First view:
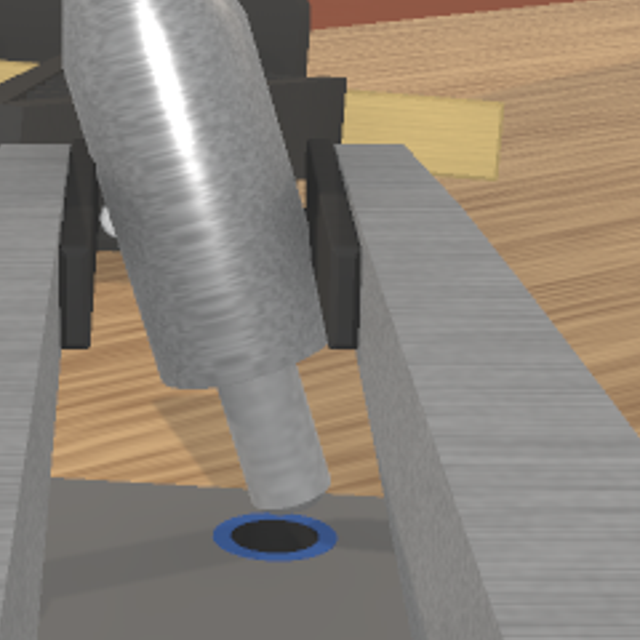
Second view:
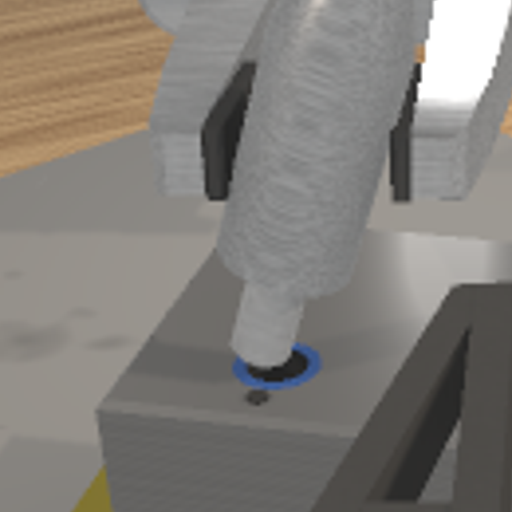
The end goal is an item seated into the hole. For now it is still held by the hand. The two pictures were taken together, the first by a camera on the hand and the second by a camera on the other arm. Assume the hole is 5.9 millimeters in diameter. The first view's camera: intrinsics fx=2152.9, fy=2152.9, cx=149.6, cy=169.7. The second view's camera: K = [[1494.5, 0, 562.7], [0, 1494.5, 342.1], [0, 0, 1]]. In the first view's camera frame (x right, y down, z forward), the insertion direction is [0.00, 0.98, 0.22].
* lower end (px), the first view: (295, 502)
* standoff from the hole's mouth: 0.19 cm
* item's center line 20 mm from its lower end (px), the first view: (210, 224)
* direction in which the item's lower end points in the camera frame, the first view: [0.29, 0.94, 0.20]
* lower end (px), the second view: (258, 355)

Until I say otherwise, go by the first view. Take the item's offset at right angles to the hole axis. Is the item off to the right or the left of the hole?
It's off to the right.
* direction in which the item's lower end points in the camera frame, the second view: [-0.32, 0.80, 0.51]
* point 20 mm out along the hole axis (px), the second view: (260, 172)
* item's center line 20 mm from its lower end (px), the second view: (308, 170)
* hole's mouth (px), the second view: (277, 365)

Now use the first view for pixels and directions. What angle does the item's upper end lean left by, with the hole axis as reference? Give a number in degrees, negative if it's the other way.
17

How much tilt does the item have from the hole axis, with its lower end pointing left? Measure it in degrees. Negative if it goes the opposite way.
-17
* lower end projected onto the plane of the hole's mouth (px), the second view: (260, 372)
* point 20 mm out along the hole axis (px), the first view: (278, 246)
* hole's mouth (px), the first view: (274, 536)
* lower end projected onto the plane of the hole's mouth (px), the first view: (294, 529)

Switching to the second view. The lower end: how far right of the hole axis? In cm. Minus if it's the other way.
-0.16

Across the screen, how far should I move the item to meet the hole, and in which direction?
1.6 mm to the right
